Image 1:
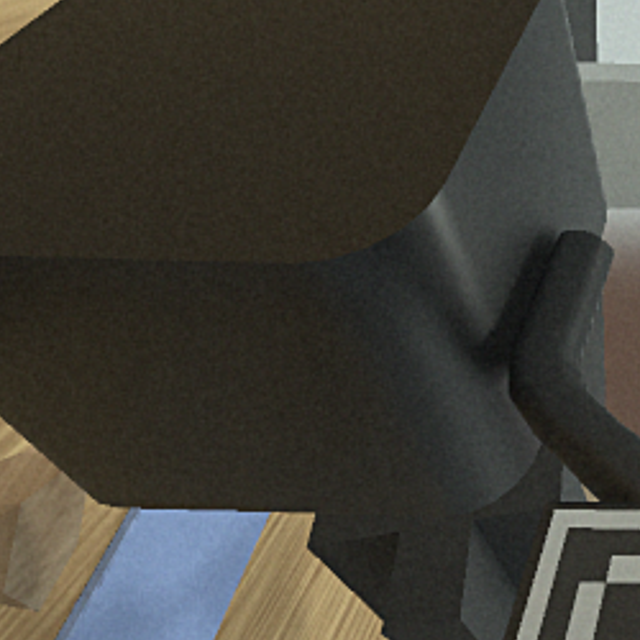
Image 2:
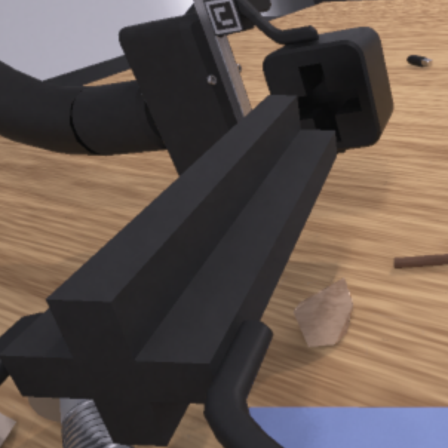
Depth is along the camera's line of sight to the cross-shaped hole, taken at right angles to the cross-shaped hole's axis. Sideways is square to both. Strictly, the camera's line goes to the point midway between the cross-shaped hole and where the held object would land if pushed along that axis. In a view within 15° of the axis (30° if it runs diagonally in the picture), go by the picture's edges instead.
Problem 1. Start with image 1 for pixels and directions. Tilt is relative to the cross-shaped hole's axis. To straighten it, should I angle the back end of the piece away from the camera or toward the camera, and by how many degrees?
Toward the camera, 4 degrees

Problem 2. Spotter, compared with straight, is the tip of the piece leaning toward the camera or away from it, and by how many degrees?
Toward the camera, 4°

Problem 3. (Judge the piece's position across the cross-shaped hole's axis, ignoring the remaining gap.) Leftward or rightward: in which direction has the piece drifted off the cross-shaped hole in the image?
Leftward

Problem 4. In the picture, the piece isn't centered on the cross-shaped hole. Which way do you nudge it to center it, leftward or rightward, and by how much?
Rightward, 2 mm
